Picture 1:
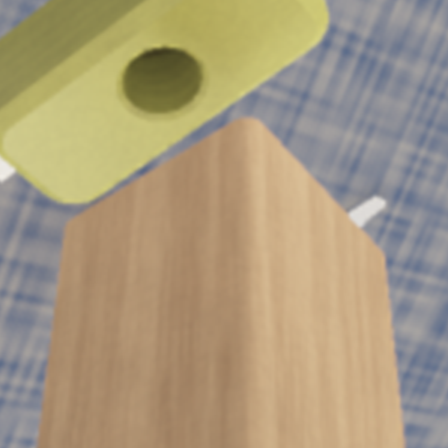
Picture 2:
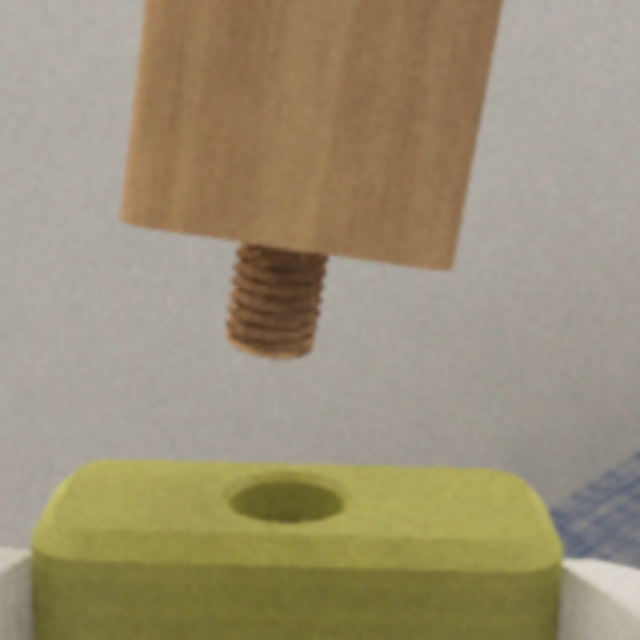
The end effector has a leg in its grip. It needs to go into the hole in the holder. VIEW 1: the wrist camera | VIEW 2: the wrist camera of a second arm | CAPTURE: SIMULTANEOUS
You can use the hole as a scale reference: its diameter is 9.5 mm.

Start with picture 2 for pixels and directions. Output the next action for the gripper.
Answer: Tilt the leg's tail end 7° left and 6° to the far side, pivoting on its tip. Shift the leg 1.7 mm right and 7.0 mm to the near side. Then push it straight in.
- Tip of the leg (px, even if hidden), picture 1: (226, 169)
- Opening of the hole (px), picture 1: (162, 84)
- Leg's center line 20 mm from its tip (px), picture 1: (225, 296)
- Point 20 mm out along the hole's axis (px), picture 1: (185, 196)
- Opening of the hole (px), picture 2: (287, 496)
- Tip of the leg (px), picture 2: (269, 342)
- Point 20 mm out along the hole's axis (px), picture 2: (291, 258)
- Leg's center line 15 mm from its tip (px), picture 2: (294, 173)
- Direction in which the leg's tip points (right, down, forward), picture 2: [-0.15, 0.94, 0.31]
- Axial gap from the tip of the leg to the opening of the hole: 11.1 mm
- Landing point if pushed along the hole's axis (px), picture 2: (267, 464)
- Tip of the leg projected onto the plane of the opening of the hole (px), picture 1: (211, 110)
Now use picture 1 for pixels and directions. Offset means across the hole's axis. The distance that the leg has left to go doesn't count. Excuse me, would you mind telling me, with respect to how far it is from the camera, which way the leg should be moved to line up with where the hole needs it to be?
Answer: Nearer the camera
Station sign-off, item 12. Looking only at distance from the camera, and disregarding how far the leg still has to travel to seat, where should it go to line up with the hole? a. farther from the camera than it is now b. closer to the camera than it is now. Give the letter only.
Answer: b
